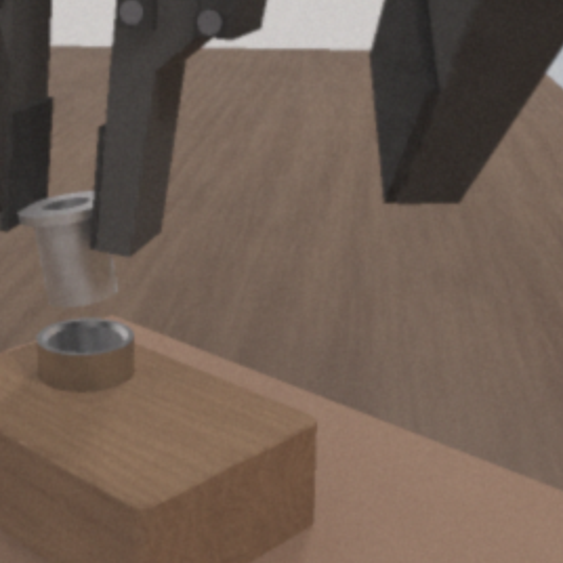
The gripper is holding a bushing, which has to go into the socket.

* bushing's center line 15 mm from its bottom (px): (70, 227)
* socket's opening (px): (85, 335)
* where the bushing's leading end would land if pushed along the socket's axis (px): (84, 332)
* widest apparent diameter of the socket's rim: 76 px
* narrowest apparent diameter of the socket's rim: 28 px
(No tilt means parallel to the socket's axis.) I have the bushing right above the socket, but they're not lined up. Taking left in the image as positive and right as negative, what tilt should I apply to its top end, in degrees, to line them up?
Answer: -8°
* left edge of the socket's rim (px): (47, 337)
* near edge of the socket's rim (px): (85, 350)
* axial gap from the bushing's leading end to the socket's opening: 8 mm
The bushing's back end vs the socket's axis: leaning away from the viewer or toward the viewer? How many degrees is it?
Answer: 3° away
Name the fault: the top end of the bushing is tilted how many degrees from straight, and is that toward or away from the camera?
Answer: 3 degrees away from the camera
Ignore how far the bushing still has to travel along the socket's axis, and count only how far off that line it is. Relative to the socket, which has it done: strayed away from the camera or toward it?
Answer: away
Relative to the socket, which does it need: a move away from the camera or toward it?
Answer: toward
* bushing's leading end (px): (83, 295)
